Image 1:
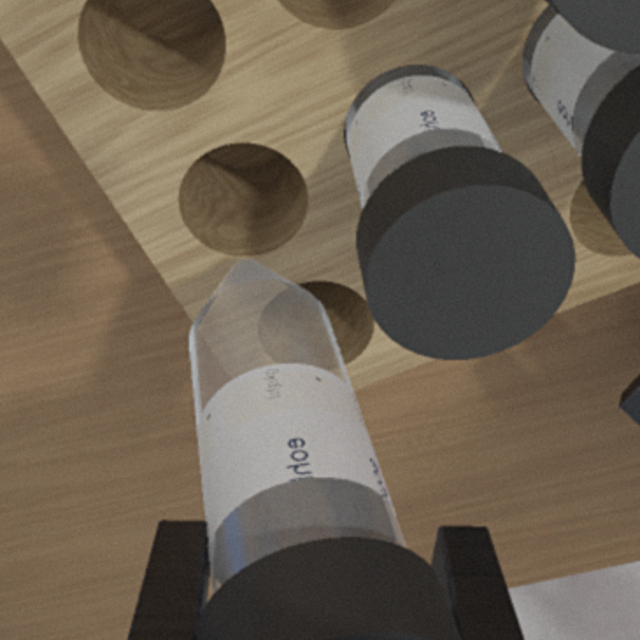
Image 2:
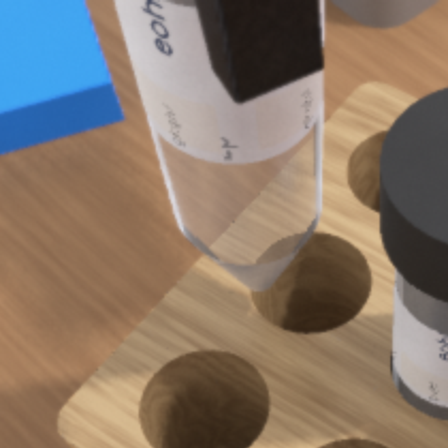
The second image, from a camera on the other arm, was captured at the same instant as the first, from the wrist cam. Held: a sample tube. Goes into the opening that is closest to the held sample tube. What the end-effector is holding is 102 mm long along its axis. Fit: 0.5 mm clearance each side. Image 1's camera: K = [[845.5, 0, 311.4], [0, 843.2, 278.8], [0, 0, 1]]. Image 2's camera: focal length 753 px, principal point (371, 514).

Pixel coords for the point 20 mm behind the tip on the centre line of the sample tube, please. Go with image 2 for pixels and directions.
(250, 218)
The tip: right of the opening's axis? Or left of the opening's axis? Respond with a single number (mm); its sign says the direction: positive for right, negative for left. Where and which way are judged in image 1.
0.4
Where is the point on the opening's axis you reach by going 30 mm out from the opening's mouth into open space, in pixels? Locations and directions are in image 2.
(297, 183)
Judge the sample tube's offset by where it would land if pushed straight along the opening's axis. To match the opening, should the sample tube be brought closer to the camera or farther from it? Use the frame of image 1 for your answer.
Closer
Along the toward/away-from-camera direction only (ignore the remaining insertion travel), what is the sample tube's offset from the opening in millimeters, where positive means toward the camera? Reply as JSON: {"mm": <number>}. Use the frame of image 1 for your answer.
{"mm": -12.3}
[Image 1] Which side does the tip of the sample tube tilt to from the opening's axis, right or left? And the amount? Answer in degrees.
6 deg left
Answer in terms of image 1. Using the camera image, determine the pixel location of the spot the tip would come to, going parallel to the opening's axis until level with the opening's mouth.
(246, 248)
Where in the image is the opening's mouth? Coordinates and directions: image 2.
(310, 281)
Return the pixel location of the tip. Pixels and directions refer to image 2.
(258, 277)
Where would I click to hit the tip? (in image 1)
(246, 272)
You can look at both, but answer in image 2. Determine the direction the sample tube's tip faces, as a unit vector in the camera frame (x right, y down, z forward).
[-0.07, 0.28, 0.96]
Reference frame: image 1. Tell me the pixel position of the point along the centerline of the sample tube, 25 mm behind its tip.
(260, 339)
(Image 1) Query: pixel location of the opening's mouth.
(243, 202)
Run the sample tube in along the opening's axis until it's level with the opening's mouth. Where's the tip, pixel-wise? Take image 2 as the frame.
(264, 304)
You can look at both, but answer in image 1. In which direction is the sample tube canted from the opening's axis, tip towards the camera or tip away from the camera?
Away
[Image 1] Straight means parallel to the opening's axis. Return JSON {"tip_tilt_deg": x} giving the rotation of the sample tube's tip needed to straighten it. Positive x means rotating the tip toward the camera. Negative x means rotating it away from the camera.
{"tip_tilt_deg": 2}
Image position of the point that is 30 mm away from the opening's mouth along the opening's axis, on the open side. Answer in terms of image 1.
(244, 277)
